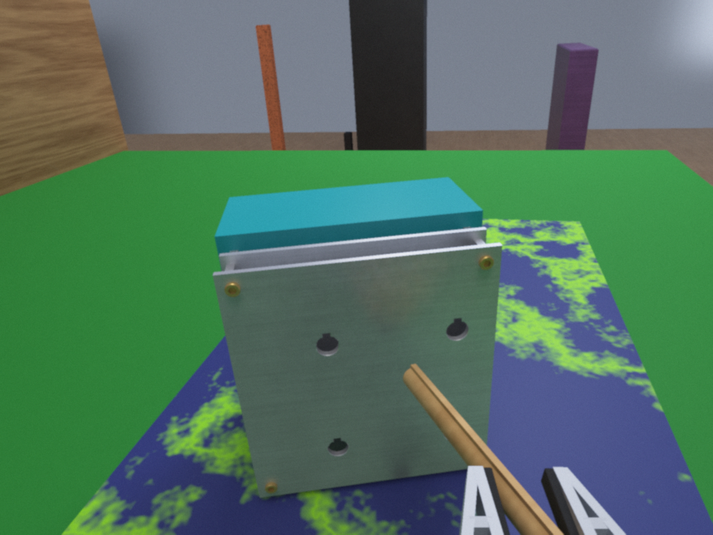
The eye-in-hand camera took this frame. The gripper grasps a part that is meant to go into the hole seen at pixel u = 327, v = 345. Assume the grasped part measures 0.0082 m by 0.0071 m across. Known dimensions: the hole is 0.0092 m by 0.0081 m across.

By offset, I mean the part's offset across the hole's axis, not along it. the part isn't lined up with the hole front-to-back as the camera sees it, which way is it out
back, away from the camera

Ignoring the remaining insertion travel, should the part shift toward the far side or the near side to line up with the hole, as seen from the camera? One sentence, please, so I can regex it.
It should shift toward the near side.

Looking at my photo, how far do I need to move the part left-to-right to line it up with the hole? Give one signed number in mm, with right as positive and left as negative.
-26.2 mm

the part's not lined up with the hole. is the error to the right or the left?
to the right

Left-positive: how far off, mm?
-26.2 mm

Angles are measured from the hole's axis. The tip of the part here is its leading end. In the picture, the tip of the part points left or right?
left

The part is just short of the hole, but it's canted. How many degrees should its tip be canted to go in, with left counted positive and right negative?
-13°

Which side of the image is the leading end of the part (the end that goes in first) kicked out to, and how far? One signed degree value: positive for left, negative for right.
13°

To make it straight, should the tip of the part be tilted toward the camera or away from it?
The tip should be tilted 4° toward the camera.

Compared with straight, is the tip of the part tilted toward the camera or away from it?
The tip is tilted 4° away from the camera.
